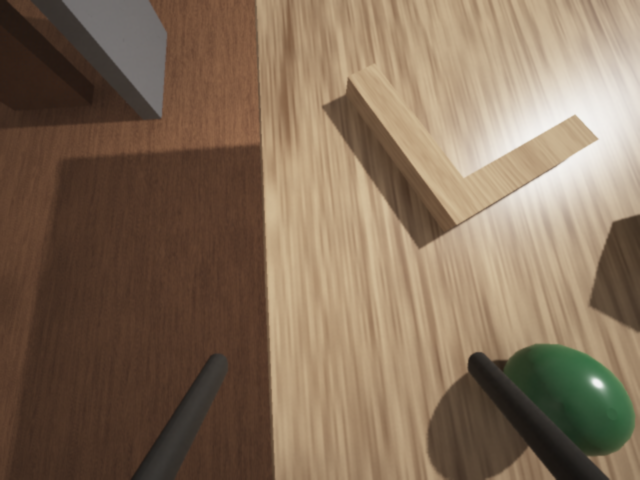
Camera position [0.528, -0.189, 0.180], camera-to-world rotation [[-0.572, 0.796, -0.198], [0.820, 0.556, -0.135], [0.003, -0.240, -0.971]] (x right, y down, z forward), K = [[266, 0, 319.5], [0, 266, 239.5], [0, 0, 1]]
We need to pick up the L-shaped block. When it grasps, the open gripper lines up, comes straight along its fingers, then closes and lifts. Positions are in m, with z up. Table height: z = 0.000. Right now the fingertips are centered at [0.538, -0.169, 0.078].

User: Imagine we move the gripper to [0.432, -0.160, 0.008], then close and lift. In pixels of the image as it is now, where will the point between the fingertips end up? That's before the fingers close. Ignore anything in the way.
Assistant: [433, 210]

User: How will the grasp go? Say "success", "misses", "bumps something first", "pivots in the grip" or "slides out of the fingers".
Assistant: slides out of the fingers

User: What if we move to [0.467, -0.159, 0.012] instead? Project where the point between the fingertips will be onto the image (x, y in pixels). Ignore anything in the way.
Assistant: [410, 252]

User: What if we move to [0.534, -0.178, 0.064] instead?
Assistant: [332, 333]

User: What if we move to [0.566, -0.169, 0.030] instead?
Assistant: [308, 390]

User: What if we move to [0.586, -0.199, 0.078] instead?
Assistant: [195, 432]
